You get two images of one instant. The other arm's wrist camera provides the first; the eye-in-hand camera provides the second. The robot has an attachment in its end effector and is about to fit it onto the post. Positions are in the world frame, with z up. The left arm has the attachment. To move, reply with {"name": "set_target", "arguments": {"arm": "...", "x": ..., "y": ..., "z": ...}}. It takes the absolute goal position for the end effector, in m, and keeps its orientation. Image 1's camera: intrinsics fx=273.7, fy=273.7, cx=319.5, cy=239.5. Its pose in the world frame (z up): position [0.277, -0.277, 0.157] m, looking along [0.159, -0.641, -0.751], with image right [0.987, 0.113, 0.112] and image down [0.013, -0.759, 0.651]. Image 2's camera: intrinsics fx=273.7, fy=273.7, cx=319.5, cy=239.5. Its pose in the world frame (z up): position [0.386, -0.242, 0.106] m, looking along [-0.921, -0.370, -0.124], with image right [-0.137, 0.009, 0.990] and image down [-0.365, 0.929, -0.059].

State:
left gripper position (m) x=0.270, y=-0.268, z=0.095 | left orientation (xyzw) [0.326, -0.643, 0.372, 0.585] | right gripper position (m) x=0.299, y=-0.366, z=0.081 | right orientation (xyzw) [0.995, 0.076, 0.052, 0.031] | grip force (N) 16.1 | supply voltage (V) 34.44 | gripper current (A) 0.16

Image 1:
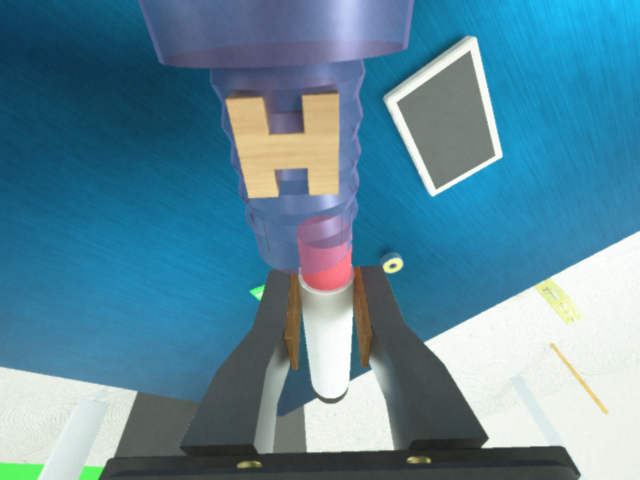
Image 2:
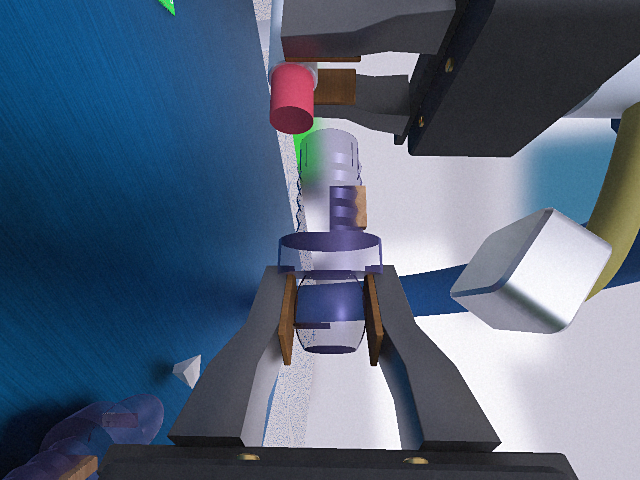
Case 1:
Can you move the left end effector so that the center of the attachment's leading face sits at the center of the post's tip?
{"name": "set_target", "arguments": {"arm": "left", "x": 0.279, "y": -0.276, "z": 0.079}}
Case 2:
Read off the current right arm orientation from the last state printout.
[0.995, 0.076, 0.052, 0.031]
